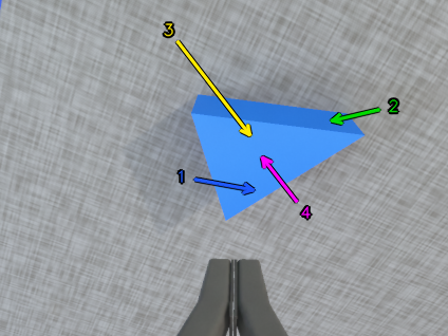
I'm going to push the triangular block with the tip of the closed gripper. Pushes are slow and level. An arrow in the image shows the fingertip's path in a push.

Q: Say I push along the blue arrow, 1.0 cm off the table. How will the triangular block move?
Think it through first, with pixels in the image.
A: The push goes from (195, 179) to (252, 189).
In the image, it goes mostly right.
The center of mass is at (258, 146). Projected to the push's height, it's at (257, 140).
The push's line passes below the center of mass.
Pushing right, below the center of mass, turns it counterclockwise.
Answer: It slides, and turns counterclockwise by about 40° (seen from above).
